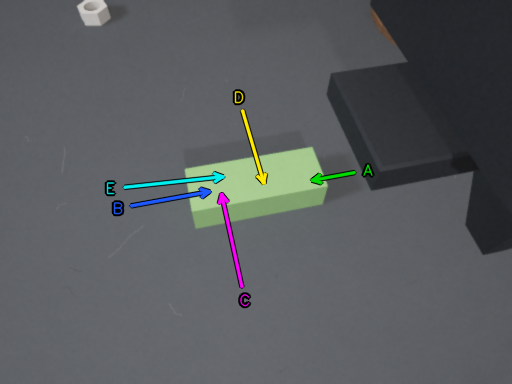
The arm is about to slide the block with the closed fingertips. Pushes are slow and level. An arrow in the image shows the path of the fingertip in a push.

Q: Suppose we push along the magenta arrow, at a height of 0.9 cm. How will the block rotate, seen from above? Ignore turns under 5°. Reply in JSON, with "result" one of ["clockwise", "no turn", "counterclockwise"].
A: {"result": "clockwise"}

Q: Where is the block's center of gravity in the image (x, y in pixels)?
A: (255, 186)
